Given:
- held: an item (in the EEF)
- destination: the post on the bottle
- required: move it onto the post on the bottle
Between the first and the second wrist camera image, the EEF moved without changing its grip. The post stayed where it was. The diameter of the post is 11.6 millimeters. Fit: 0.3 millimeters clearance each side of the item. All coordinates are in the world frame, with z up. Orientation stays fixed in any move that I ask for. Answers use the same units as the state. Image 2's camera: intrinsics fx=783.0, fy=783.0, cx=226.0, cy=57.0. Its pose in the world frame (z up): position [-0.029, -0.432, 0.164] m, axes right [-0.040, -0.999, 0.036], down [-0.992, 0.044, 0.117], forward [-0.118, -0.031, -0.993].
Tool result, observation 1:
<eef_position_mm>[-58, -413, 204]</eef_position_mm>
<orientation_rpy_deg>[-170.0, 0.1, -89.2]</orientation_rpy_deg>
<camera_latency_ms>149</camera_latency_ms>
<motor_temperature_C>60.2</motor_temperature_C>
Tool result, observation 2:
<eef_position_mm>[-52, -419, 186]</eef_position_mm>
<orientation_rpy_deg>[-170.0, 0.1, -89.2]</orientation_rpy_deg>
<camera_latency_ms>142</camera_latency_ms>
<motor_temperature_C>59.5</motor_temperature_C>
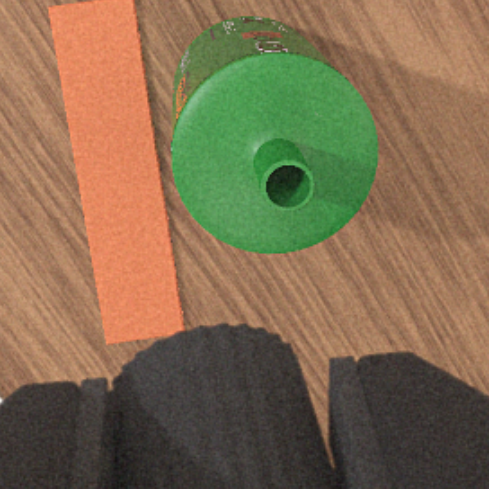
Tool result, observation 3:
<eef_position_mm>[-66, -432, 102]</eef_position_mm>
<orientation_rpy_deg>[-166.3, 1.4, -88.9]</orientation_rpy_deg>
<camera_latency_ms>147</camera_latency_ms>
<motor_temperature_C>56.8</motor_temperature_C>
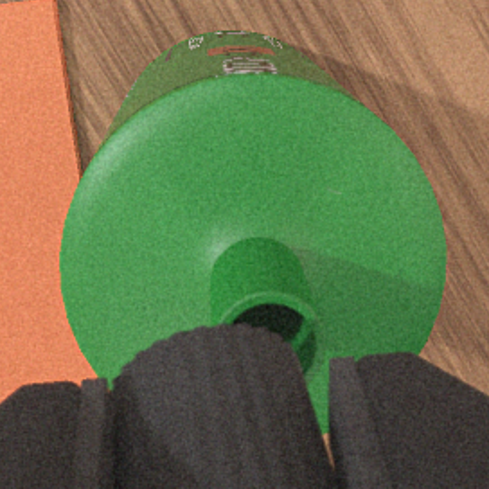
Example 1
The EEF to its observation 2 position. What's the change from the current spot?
[14, 13, 84]
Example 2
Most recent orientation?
[-166.3, 1.4, -88.9]
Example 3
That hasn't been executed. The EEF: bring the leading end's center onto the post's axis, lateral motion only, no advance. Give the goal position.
[-66, -439, 102]
